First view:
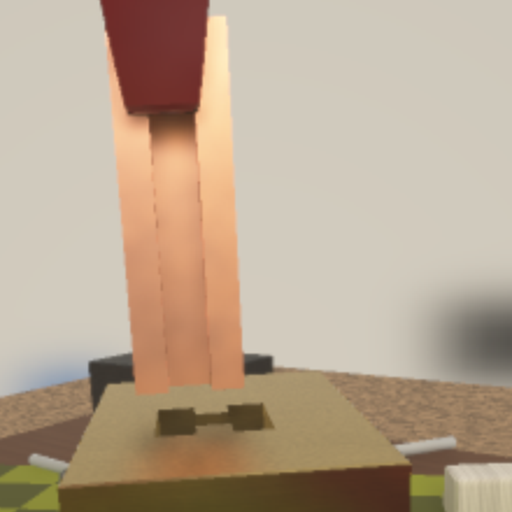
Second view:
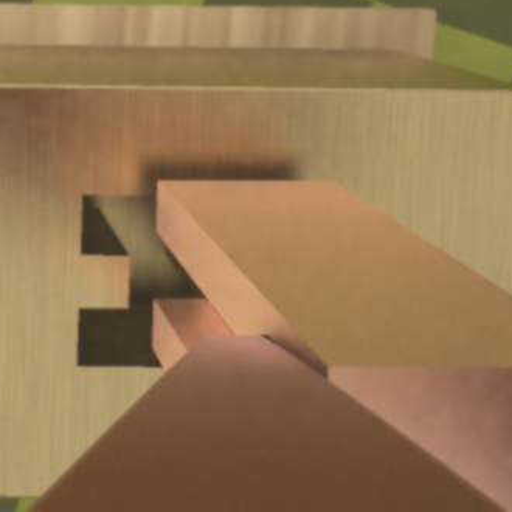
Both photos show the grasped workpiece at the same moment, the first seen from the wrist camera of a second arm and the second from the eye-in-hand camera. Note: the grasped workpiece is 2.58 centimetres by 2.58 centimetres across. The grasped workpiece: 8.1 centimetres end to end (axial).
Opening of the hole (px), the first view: [212, 418]
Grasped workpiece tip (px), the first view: [189, 381]
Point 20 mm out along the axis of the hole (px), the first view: [207, 337]
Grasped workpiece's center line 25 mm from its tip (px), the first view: [182, 281]
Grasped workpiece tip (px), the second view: [241, 265]
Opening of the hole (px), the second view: [168, 282]
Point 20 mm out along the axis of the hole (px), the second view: [195, 322]
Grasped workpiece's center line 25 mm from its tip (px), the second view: [288, 315]
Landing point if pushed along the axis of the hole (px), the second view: [229, 251]
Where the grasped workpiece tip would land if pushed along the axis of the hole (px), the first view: [191, 411]
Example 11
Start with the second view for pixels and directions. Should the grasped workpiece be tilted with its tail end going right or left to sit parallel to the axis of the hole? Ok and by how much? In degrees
0.0°
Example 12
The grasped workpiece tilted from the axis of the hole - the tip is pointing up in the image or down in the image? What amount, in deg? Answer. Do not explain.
0.0°
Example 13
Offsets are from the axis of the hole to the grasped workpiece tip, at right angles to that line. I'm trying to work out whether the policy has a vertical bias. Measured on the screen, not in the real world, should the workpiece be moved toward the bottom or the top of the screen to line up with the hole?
Bottom
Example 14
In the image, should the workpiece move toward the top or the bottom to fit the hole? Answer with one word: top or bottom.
bottom
